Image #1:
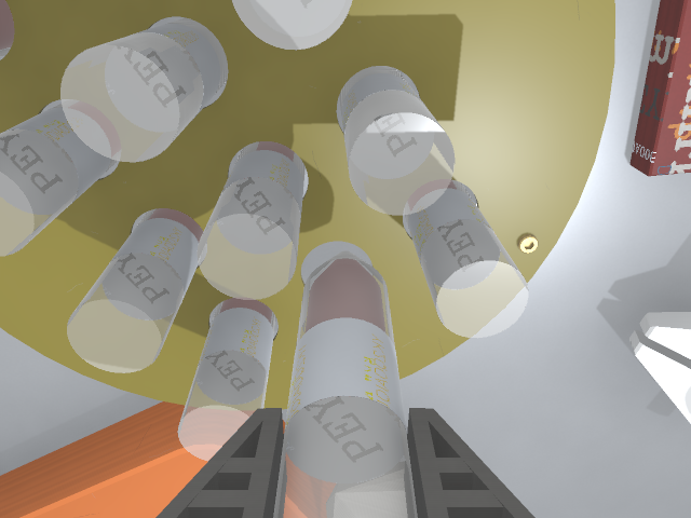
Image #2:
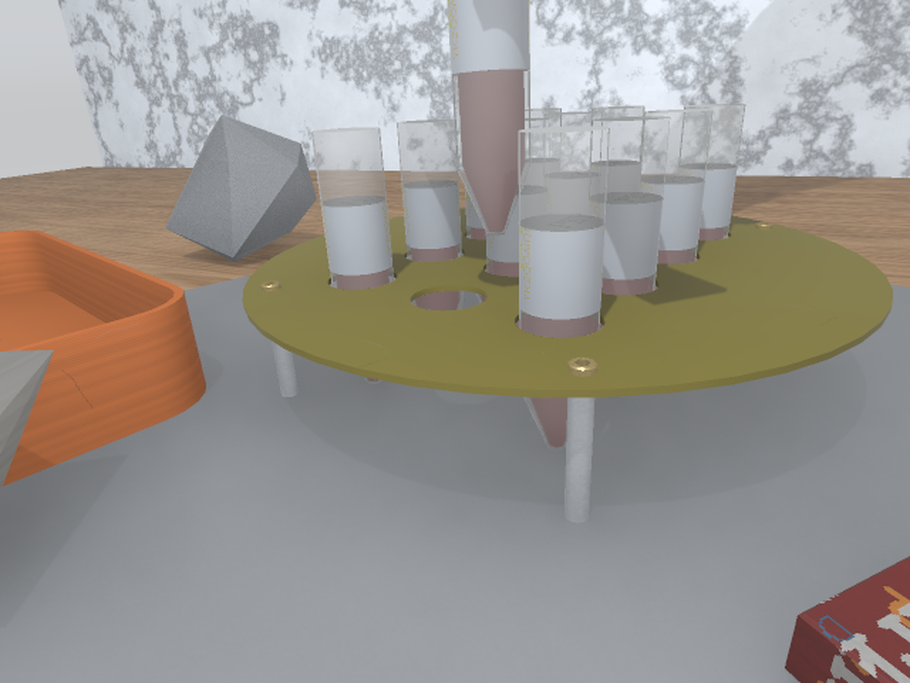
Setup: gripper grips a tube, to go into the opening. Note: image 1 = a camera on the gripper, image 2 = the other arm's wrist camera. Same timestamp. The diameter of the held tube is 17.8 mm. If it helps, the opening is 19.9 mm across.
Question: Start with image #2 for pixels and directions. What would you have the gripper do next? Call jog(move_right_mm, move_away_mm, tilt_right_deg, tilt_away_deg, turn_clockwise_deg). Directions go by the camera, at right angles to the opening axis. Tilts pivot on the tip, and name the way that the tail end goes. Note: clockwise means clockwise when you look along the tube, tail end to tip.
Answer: jog(-12.6, -2.8, 1, -2, 0)
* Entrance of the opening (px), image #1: (337, 273)
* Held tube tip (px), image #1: (345, 259)
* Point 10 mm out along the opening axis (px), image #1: (338, 293)
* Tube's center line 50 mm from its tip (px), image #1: (345, 416)
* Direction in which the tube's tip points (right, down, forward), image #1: [0.00, -0.48, 0.88]
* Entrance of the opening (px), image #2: (448, 297)
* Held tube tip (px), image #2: (496, 233)
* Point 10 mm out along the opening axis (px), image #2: (446, 259)
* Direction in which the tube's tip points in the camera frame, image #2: [0.06, 0.93, 0.36]
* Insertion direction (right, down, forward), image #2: [0.05, 0.92, 0.39]
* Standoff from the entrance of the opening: 15.1 mm
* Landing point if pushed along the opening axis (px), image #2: (497, 291)
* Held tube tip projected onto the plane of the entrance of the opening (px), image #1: (343, 231)

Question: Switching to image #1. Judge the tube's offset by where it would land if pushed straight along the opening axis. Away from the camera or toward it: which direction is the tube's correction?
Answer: Away from the camera.

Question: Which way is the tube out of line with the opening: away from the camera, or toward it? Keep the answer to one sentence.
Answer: It is out of line toward the camera.

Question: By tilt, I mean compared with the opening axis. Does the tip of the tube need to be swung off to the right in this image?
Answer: No.

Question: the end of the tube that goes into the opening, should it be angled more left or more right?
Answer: left
